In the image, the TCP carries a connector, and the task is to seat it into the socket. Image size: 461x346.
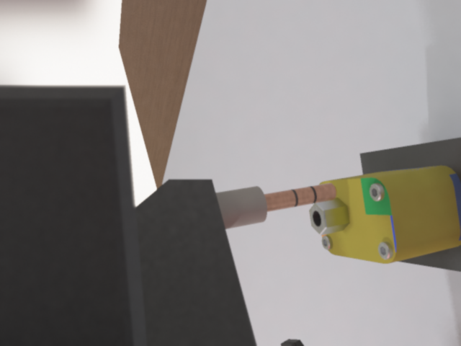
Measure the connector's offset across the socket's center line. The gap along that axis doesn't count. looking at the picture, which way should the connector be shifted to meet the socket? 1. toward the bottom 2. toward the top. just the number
1
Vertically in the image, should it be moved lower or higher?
Lower
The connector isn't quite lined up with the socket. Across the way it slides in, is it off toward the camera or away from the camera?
toward
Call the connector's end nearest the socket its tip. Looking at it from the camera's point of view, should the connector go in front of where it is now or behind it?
behind
